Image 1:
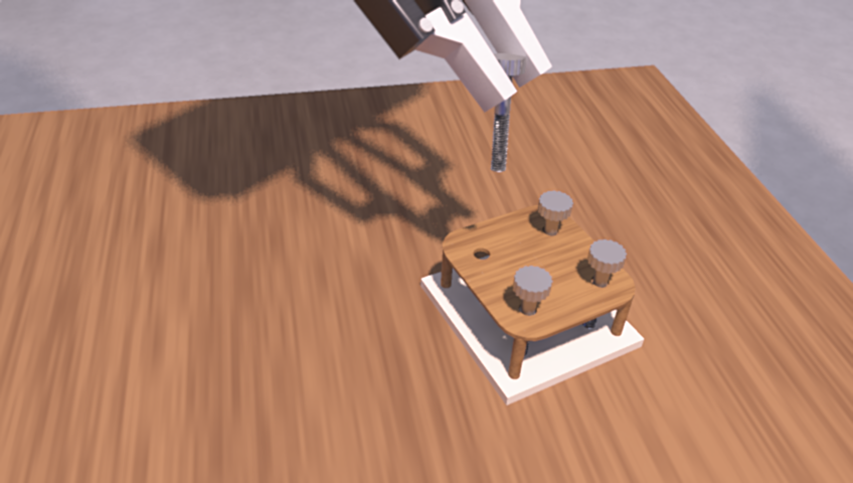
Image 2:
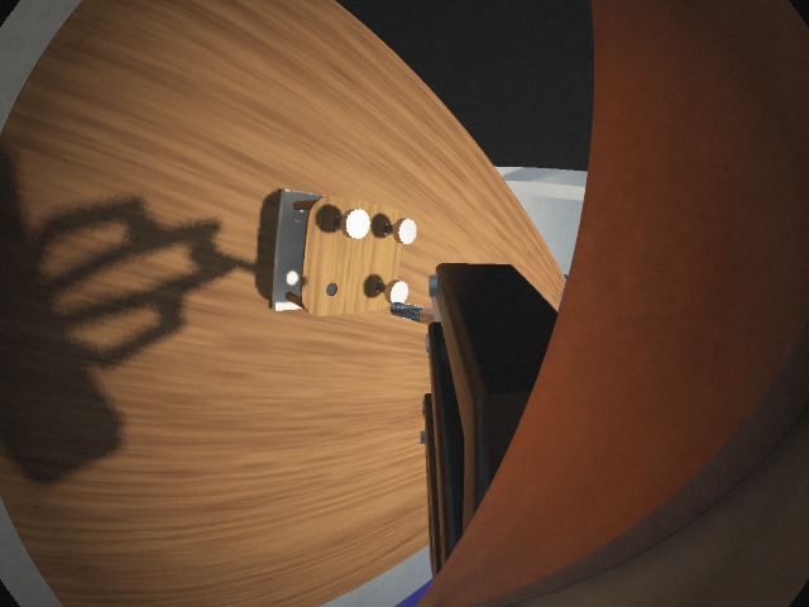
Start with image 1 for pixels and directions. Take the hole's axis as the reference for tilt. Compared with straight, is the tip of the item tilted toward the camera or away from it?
The tip is tilted 17° toward the camera.
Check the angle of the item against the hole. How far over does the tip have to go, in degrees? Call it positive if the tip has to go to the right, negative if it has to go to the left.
-3°
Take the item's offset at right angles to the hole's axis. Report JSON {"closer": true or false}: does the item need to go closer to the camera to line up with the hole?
{"closer": false}
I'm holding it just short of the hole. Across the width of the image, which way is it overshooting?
To the right.
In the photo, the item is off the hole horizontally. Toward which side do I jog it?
The left side
